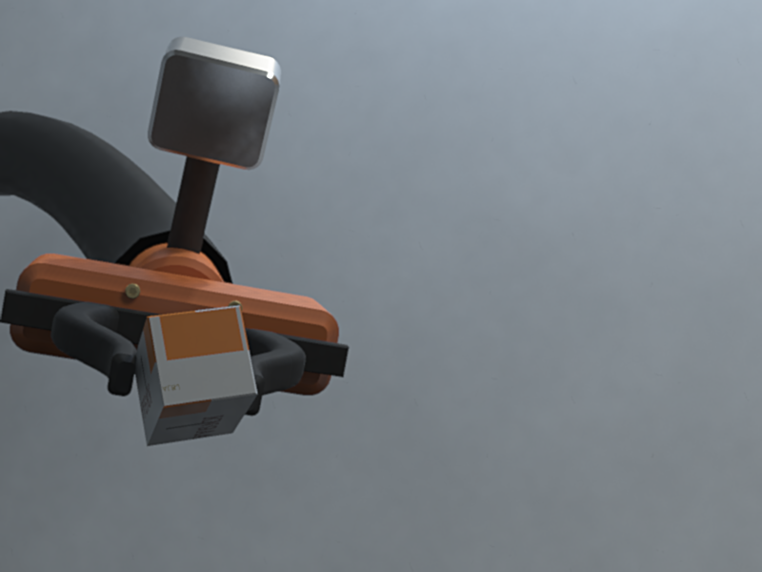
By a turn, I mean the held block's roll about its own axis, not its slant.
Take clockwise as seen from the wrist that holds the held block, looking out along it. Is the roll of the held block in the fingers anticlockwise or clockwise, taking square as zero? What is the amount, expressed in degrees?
Clockwise, 17.9°

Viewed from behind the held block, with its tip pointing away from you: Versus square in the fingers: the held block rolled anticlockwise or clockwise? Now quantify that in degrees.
Clockwise, 17.9°

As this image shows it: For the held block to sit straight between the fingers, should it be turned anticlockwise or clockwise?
Clockwise
